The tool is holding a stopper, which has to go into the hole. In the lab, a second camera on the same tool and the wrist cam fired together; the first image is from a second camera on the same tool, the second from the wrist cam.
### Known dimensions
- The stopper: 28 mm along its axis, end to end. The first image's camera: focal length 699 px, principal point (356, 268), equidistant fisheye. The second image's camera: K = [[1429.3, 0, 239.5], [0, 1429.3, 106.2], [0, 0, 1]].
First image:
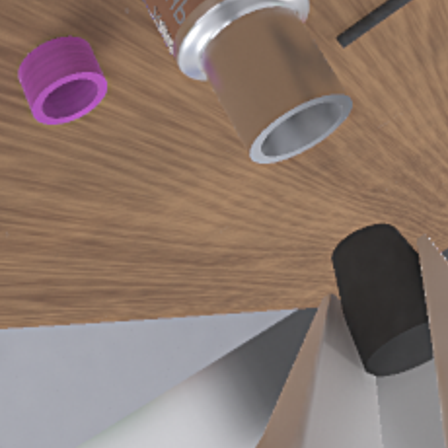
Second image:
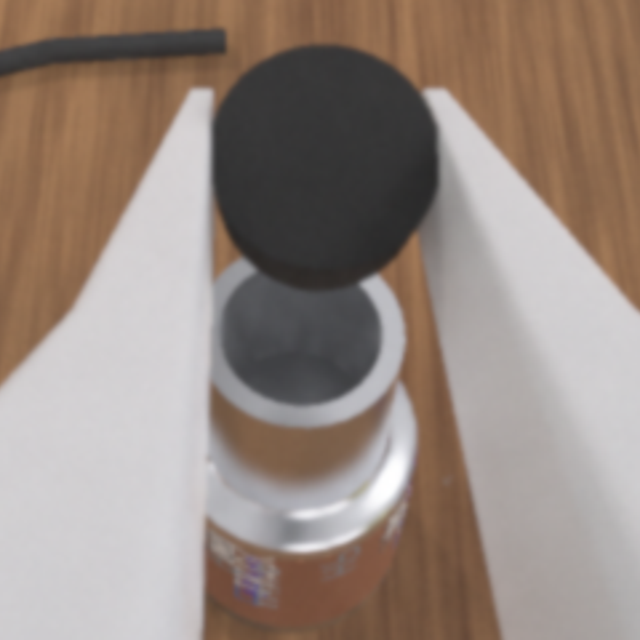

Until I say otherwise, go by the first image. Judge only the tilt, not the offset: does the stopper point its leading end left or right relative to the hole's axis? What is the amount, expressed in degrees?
right, 3 degrees

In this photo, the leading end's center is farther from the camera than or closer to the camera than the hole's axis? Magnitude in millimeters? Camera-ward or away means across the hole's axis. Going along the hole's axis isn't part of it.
closer, 4.1 mm

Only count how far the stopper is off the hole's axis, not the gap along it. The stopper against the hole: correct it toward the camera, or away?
away

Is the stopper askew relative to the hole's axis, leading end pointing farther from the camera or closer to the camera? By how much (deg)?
farther, 19 degrees

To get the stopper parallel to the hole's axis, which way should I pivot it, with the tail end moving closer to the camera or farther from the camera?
farther
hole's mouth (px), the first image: (301, 130)
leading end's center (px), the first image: (365, 246)
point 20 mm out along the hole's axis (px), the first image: (341, 197)
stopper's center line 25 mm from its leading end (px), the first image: (410, 337)
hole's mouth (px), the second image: (300, 331)
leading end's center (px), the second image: (313, 221)
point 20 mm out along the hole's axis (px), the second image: (306, 254)
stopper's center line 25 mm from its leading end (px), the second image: (323, 161)
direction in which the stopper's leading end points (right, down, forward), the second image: [0.01, 0.32, 0.95]
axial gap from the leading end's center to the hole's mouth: 34.2 mm
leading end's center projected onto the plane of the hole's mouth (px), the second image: (303, 358)
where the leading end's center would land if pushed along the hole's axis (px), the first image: (295, 127)
